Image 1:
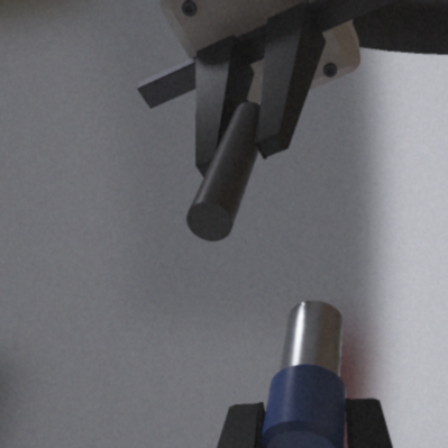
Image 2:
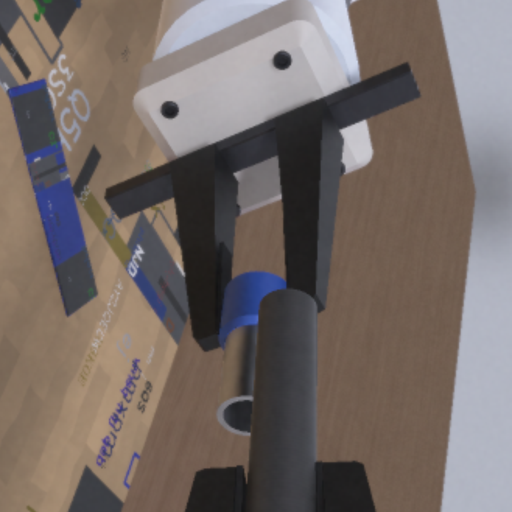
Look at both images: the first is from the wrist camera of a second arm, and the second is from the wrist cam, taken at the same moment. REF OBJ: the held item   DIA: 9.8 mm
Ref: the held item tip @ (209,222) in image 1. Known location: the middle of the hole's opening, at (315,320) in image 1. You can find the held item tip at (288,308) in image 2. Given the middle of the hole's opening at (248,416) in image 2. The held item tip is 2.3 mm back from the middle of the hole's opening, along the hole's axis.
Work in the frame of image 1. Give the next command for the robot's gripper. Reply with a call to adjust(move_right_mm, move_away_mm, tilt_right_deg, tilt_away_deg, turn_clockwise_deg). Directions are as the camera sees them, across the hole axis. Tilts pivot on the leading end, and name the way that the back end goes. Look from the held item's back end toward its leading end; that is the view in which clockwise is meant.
adjust(27.1, 19.7, -1, -2, 0)
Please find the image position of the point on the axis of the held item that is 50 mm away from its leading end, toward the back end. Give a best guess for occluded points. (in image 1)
(249,122)
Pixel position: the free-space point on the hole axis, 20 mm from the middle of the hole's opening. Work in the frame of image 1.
(321,265)
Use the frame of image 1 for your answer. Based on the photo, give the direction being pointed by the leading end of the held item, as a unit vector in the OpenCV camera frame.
[-0.10, 0.60, -0.79]
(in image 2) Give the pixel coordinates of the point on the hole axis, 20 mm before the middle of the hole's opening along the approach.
(241,506)
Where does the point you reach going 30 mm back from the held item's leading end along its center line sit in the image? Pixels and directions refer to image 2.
(282,464)
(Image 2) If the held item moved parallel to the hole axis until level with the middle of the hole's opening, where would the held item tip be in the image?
(288,299)
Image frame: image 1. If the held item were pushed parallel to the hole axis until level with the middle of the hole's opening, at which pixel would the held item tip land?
(207,228)
